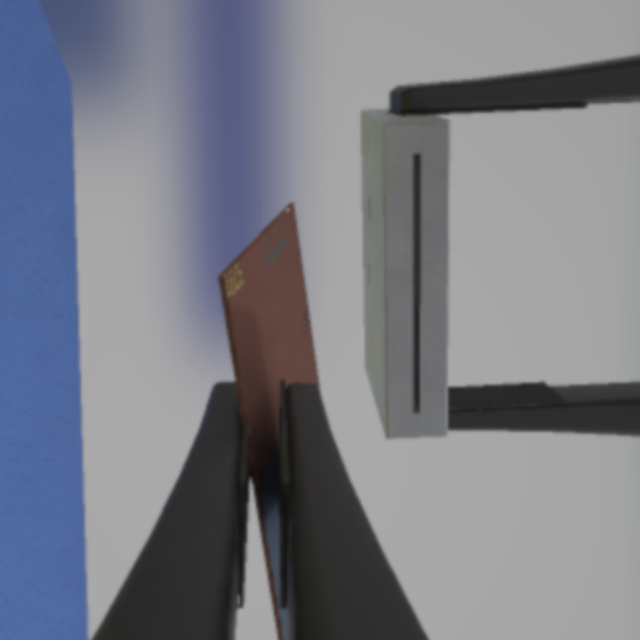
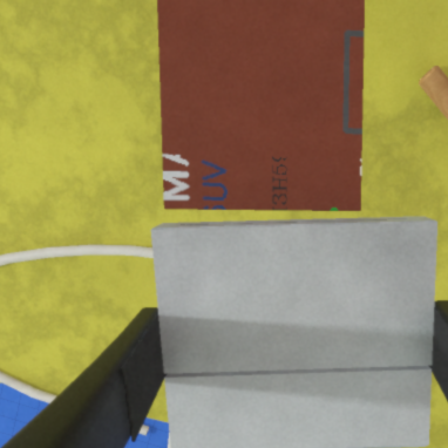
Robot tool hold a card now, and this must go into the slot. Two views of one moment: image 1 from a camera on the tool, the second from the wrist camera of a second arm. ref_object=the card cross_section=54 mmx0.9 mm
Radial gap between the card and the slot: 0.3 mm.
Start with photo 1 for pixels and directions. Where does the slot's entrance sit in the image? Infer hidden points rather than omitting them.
(417, 289)

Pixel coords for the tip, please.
(310, 332)

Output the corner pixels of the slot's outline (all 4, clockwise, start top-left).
(413, 158), (420, 157), (420, 409), (413, 409)

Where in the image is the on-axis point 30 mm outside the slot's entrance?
(438, 323)

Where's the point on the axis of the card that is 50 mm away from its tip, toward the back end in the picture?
(283, 399)

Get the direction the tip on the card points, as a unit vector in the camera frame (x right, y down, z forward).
[0.15, -0.32, 0.94]

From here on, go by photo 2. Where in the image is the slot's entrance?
(294, 221)

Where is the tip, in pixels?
(264, 210)

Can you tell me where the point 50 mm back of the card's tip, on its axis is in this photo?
(263, 14)

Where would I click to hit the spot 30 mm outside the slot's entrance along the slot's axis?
(290, 87)

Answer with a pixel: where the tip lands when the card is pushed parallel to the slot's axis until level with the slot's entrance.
(264, 215)

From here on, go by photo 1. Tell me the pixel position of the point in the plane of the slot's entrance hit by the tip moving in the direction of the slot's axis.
(310, 330)

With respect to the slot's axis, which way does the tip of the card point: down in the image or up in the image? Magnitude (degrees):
Down, 1°

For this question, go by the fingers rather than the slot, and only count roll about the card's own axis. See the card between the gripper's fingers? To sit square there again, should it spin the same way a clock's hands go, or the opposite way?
It should spin the same way as a clock's hands, by 10°.

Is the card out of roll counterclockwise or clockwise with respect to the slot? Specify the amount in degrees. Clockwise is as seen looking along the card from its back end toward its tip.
Counterclockwise, 6°

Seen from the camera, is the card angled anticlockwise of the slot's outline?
Yes

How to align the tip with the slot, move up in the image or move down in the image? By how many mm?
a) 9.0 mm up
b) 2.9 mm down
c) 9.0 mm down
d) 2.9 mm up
a

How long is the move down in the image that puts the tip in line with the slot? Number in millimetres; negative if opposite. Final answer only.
-9.0

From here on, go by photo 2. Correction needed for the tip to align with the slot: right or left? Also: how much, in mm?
Right, 7.6 mm
